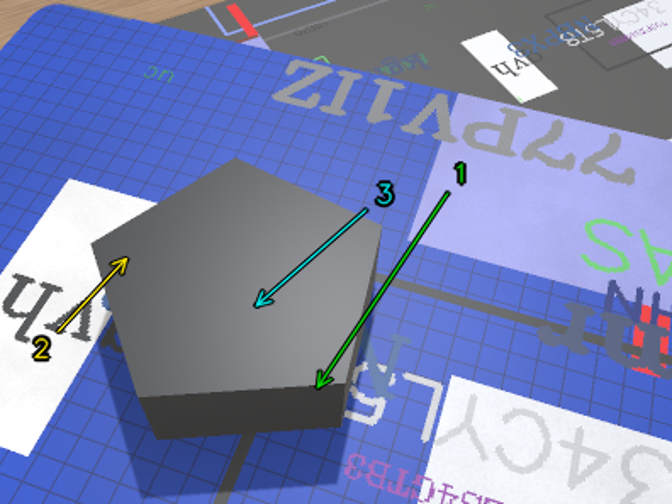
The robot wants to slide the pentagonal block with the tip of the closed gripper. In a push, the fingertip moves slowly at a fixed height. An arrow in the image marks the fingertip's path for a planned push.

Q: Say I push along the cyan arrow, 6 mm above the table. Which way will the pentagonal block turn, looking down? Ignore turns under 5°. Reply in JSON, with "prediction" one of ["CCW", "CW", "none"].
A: {"prediction": "none"}
